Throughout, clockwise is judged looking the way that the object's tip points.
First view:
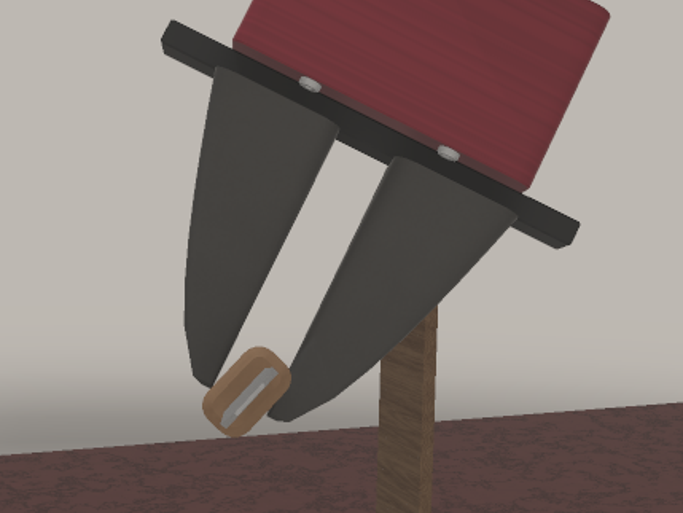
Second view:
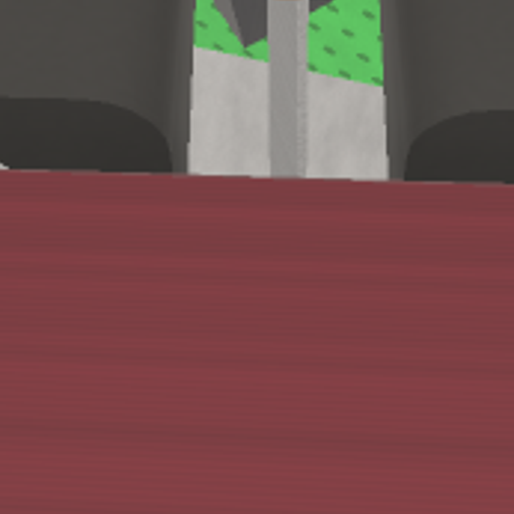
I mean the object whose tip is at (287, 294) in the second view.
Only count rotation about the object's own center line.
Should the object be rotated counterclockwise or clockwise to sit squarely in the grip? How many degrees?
clockwise, 17.0 deg
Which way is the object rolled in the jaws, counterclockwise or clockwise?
counterclockwise
